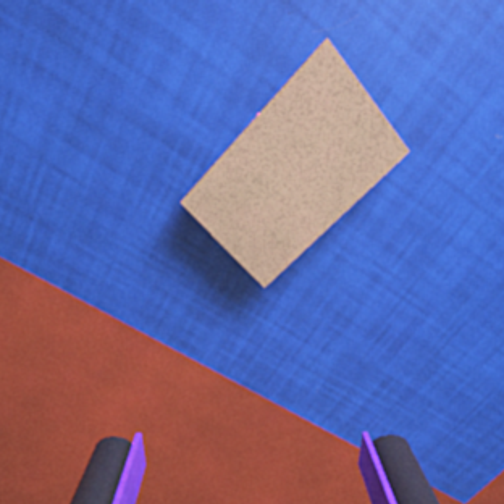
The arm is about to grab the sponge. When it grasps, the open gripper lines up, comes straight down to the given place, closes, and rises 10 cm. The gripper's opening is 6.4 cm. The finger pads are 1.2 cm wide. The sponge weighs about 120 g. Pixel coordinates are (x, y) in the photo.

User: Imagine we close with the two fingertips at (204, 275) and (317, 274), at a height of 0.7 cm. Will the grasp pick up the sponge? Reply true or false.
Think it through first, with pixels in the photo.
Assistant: Way in: clear.
The fingers overlap it by 1.9 cm from their tips.
They meet a corner or a slope.
That's too steep for friction to hold.
Answer: false
